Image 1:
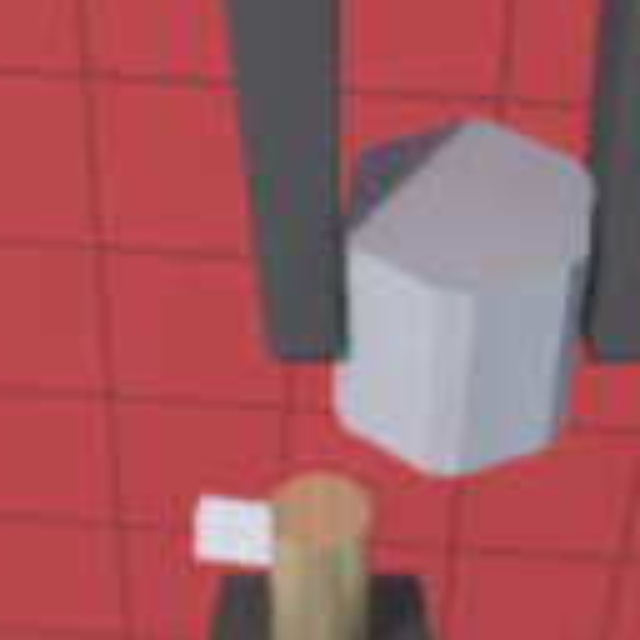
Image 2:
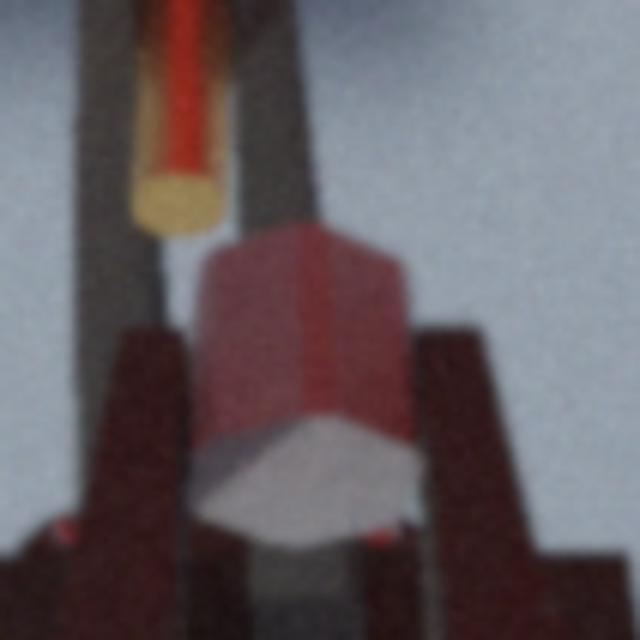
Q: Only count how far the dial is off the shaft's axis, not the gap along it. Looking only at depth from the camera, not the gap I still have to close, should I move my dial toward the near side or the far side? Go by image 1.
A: Toward the near side.

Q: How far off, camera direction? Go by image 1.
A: 3 mm too far from the camera.

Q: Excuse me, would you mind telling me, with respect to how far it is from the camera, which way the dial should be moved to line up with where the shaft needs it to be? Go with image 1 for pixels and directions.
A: Nearer the camera

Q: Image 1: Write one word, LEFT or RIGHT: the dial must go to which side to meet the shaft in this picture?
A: LEFT

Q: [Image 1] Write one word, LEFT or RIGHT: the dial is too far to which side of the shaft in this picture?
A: RIGHT

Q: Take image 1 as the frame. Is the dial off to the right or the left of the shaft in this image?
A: The right
